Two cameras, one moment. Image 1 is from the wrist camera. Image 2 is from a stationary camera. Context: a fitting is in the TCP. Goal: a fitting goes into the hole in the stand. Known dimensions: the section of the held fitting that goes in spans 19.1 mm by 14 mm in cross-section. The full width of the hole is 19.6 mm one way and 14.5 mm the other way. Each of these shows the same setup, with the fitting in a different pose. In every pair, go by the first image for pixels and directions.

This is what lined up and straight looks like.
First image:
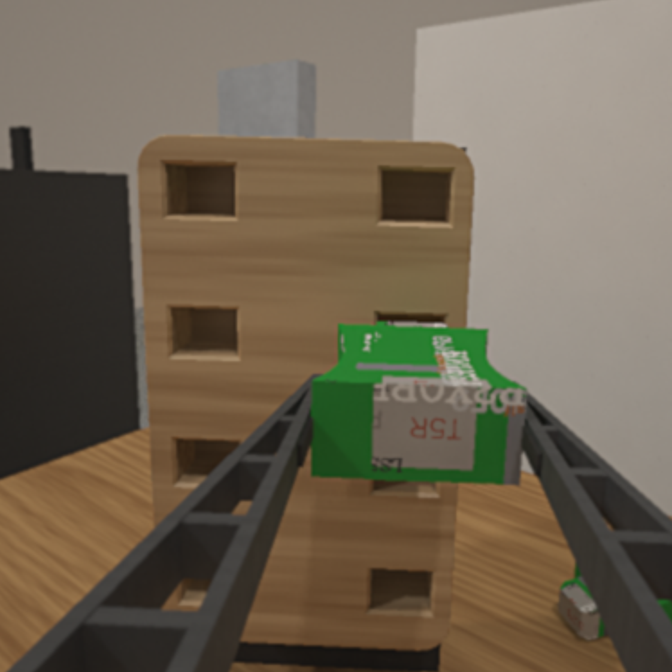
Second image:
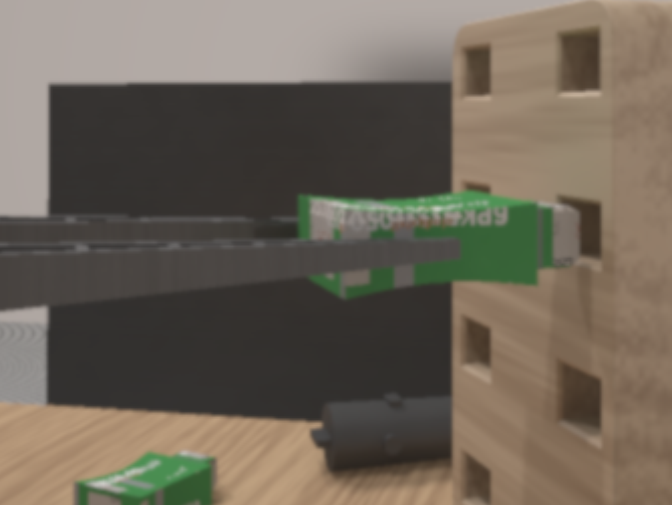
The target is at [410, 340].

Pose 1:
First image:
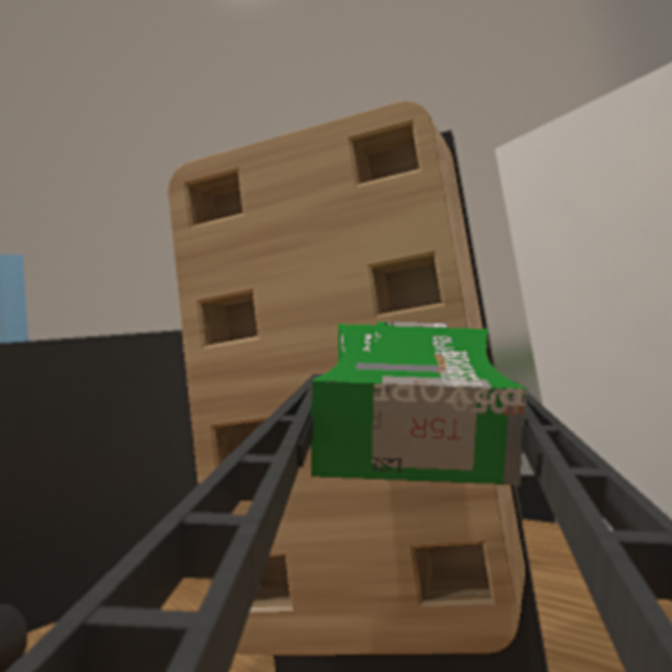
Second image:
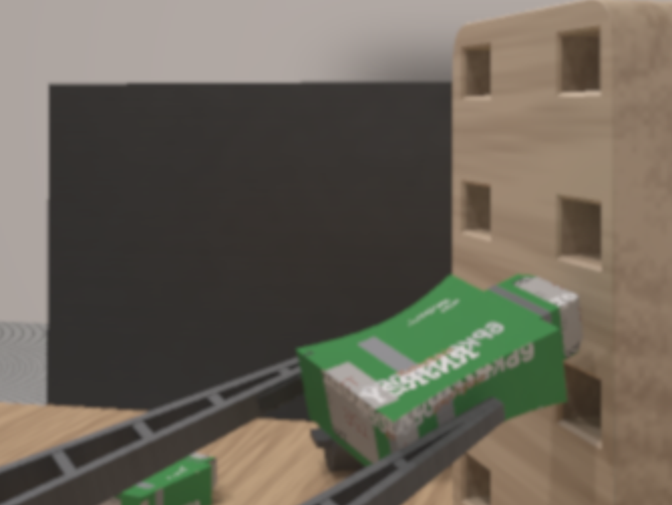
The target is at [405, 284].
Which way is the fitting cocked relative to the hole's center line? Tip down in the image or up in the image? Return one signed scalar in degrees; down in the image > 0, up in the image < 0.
-15.0
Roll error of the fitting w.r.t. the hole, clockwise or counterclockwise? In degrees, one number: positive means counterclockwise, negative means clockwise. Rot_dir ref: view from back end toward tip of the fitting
-13.1
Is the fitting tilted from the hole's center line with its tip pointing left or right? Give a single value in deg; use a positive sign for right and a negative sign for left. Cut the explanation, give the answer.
-14.5
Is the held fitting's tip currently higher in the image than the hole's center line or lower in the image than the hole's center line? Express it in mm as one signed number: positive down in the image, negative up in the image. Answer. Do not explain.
17.5
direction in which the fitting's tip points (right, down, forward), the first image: [0.03, -0.17, 0.98]
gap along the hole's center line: 5.5 mm

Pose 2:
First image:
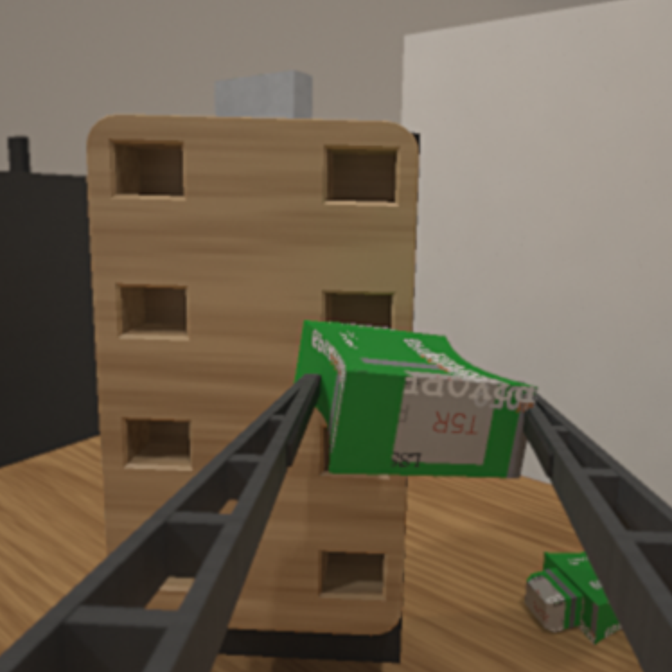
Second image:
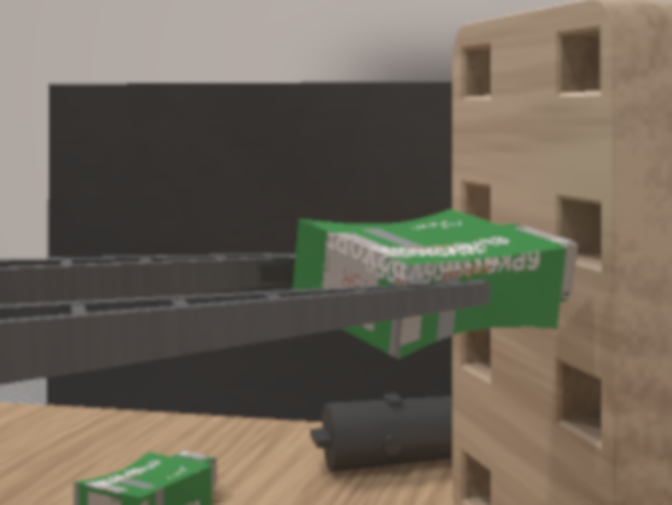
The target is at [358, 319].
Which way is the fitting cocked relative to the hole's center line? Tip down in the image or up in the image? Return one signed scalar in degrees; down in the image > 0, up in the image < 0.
-0.1
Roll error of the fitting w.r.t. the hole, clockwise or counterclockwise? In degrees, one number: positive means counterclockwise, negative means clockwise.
-8.3
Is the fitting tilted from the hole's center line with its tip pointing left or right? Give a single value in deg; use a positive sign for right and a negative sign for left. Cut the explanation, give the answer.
-18.7
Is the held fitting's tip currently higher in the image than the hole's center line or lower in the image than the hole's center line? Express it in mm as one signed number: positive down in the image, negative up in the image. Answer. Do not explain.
6.5
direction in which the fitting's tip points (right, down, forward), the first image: [-0.29, -0.15, 0.95]
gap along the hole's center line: 7.2 mm
